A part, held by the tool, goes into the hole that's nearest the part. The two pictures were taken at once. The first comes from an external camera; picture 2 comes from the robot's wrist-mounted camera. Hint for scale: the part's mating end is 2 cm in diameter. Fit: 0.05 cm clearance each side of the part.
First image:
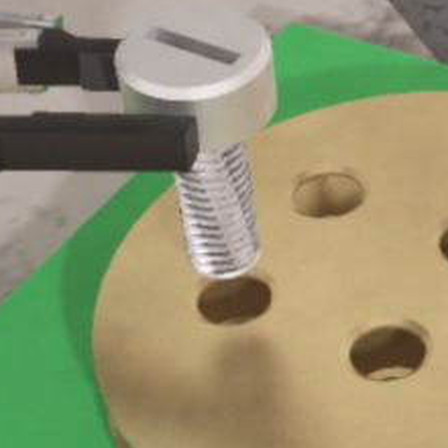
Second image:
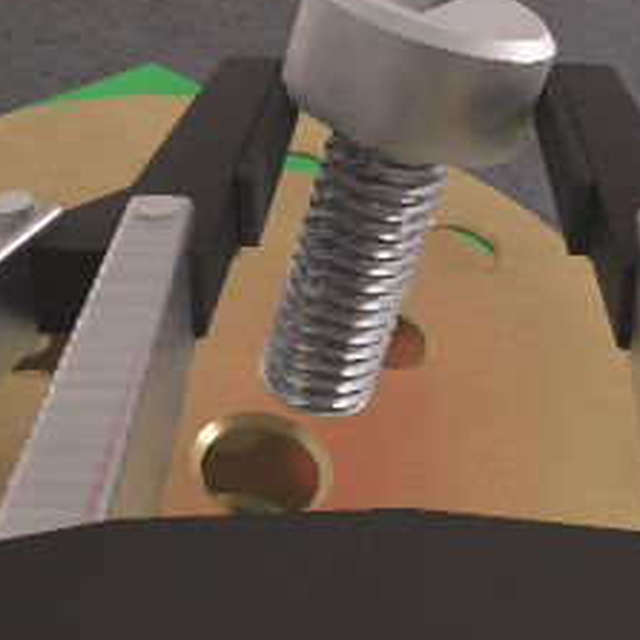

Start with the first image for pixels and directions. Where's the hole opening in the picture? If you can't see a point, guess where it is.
x=233, y=295

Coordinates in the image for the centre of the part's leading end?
x=224, y=255

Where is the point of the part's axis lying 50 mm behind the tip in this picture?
x=202, y=110

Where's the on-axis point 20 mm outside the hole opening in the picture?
x=223, y=241

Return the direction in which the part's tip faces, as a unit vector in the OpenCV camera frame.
[0.00, 0.73, 0.68]

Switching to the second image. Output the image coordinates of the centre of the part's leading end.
x=313, y=381

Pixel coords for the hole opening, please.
x=262, y=464

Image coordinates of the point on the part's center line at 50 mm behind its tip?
x=398, y=117

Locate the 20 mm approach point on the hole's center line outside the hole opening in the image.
x=289, y=373

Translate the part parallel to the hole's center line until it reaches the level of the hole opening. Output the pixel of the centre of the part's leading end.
x=288, y=465

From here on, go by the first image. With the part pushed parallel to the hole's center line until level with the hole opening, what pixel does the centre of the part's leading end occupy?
x=234, y=306

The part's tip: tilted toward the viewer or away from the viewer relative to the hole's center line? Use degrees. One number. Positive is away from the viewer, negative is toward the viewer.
+1.6

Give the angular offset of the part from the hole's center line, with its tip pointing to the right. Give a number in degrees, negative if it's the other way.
-1.7

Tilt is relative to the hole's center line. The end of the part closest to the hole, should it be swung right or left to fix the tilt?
It should be swung right.

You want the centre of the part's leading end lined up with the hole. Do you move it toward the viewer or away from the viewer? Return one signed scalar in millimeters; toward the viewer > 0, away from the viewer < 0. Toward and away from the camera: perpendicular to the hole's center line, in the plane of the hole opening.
-4.5

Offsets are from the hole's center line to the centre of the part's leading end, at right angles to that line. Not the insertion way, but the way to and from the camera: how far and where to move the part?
4.5 mm farther from the camera
